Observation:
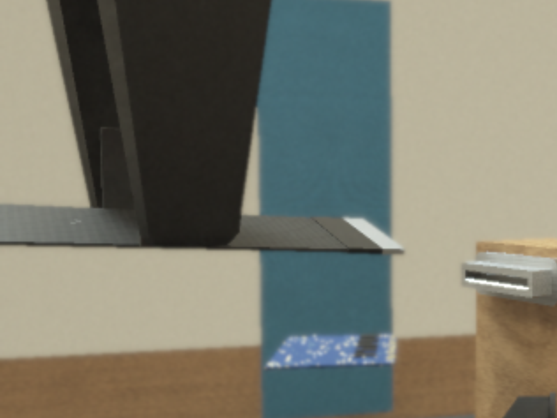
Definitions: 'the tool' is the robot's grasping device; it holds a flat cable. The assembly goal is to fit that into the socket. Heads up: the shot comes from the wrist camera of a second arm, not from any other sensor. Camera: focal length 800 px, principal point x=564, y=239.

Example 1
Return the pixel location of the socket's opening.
x=494, y=279
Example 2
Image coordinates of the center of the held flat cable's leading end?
x=382, y=236
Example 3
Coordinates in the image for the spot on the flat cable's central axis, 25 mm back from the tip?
x=237, y=231
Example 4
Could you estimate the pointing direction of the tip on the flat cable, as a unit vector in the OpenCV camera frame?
[0.80, 0.03, 0.59]
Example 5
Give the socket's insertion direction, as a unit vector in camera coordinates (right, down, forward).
[0.74, -0.03, 0.67]
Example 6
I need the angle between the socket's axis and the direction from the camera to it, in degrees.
53
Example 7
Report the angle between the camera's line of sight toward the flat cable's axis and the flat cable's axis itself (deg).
66
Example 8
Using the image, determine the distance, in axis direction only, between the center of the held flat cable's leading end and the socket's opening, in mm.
25.5
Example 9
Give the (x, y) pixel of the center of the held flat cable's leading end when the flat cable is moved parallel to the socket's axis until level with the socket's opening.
x=495, y=232
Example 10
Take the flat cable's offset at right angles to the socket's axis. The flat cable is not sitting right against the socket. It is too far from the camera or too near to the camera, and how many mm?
Too near to the camera, by 1.1 mm.
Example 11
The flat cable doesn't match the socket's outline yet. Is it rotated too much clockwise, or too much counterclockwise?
It's rotated too much clockwise.
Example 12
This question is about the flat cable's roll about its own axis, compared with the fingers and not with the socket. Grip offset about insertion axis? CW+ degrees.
+17°
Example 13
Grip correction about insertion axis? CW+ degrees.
-17°
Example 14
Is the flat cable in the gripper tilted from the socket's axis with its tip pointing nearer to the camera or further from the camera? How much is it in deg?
6° nearer
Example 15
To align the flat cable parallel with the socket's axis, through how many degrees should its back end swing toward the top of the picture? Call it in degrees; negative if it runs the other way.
-4
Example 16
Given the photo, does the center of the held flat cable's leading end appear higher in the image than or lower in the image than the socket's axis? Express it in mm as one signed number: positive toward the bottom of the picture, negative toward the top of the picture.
-9.4
